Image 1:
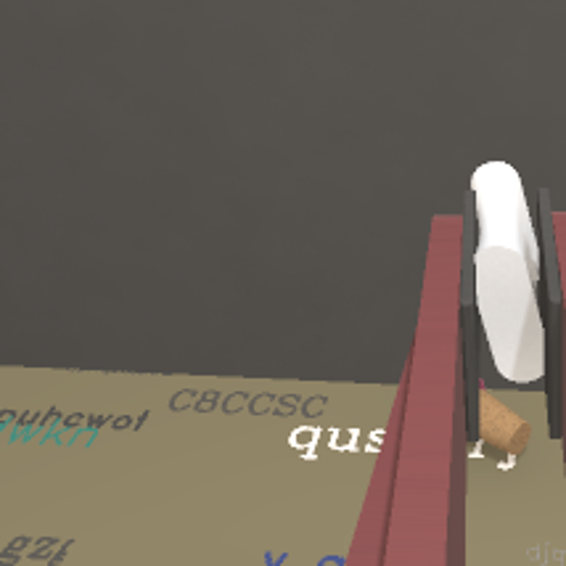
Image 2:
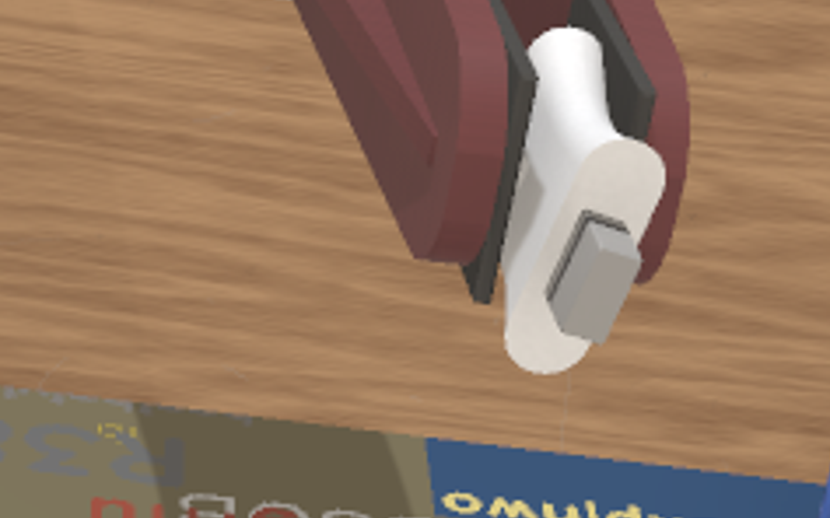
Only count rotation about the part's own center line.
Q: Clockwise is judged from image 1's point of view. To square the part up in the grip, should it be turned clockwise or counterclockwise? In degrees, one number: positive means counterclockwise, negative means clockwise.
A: -12
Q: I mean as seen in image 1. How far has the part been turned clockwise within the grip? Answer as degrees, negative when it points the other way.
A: -12
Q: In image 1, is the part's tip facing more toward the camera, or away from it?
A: away
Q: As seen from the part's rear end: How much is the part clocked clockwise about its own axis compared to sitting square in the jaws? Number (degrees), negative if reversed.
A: -12
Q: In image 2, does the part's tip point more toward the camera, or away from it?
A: toward
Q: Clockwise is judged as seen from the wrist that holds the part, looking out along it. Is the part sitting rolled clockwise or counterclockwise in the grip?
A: counterclockwise
